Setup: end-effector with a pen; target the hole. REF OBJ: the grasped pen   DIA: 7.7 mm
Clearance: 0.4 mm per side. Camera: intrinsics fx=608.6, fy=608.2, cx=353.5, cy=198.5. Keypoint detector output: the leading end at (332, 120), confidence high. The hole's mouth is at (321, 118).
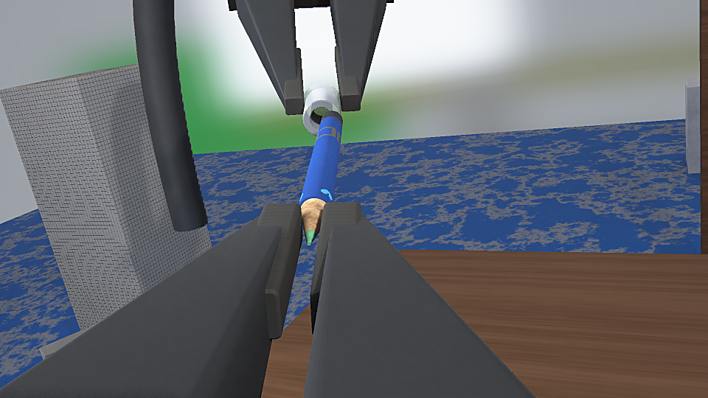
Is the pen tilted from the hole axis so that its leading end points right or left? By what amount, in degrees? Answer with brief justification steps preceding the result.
Leading end at (332, 120)
50 mm back along its center line: (324, 160)
If it were straight, that would be at (333, 159)
The difference has a component of 9.3 px left
At about 3.56 px/mm, that's 9.3 / 3.56 = 2.6 mm
Its tail end leans asin(2.6 / 50) = 3° that way, so its leading end points right
Answer: 3° right
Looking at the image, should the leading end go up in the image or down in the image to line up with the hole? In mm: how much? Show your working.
Leading end at (332, 120), hole at (321, 118)
Gap along the axis ≈ 10.6 mm
Pushed straight in, it lands at (331, 114)
Its miss has a component of 4.3 px up in the image
Scale that way ≈ 2.63 px/mm
Offset = 4.3 / 2.63 = 1.6 mm
Answer: 1.6 mm down
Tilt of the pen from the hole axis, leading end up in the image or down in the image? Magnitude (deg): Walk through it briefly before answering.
Leading end at (332, 120)
50 mm back along its center line: (324, 160)
If it were straight, that would be at (333, 159)
The difference has a component of 0.8 px down in the image
At about 3.42 px/mm, that's 0.8 / 3.42 = 0.2 mm
Its tail end leans asin(0.2 / 50) = 0° that way
Answer: 0°
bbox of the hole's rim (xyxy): [310, 107, 333, 130]
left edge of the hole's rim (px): (310, 119)
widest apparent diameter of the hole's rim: 23 px
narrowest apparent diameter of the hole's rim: 22 px
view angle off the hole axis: 12°
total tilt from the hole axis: 3°
